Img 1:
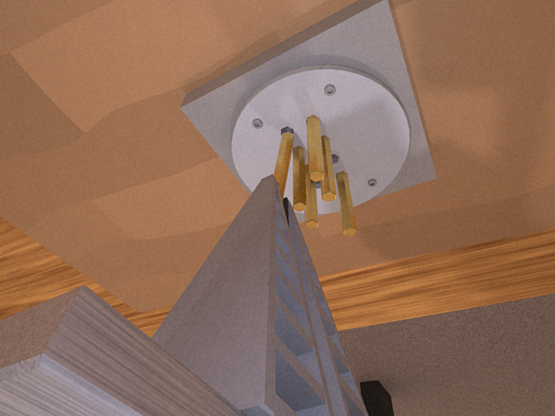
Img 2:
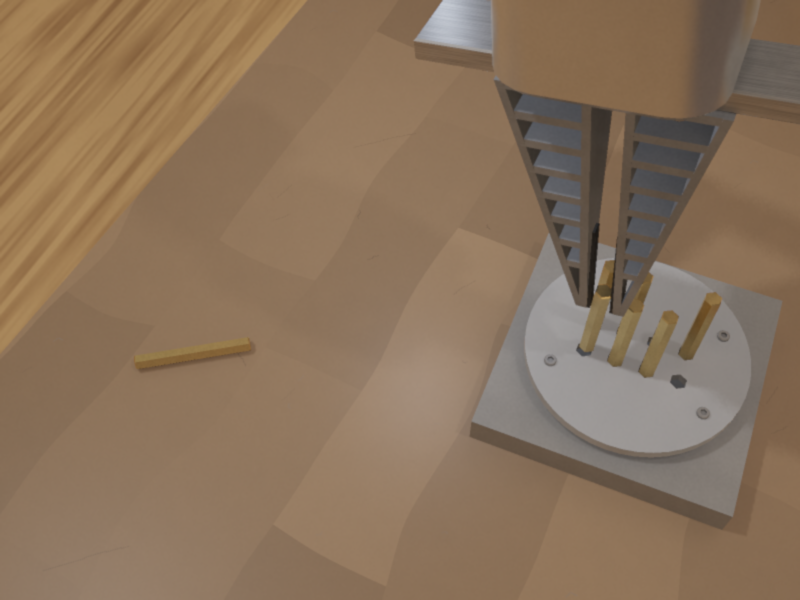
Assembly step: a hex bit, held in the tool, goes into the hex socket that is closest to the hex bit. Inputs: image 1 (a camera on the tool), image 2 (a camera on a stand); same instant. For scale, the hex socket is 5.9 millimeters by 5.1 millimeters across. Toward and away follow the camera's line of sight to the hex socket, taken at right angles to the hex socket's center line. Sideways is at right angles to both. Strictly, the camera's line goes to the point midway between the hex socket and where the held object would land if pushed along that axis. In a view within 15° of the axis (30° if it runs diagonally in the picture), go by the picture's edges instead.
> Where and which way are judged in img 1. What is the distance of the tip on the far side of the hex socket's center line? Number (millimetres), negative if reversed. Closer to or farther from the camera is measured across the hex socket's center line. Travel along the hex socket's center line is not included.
0.3
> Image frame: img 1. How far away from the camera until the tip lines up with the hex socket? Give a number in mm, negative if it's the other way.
-0.3
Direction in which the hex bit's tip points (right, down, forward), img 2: [0.04, 0.44, 0.90]
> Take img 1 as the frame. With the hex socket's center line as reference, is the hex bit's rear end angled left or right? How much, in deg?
Left, 6.4°
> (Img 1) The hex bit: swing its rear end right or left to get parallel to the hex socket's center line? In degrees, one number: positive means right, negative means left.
6.4
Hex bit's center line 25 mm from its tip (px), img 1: (279, 179)
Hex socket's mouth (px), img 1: (287, 132)
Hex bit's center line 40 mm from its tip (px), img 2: (604, 291)
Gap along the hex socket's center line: 2.6 mm
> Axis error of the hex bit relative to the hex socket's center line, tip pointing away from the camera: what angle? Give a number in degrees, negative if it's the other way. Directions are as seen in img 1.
-3.5
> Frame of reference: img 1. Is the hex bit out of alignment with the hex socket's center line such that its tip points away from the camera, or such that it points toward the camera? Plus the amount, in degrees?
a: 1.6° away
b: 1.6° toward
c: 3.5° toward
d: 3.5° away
c
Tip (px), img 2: (587, 345)
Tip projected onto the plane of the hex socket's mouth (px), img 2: (586, 349)
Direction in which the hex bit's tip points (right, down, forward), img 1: [0.14, -0.75, 0.64]
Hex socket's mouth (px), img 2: (584, 349)
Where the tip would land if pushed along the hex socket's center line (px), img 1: (288, 133)
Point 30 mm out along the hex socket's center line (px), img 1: (286, 180)
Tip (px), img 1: (288, 136)
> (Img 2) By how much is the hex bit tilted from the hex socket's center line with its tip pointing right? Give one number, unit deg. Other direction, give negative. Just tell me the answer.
0.2
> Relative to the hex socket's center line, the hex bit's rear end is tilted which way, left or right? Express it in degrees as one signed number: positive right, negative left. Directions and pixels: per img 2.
-0.2
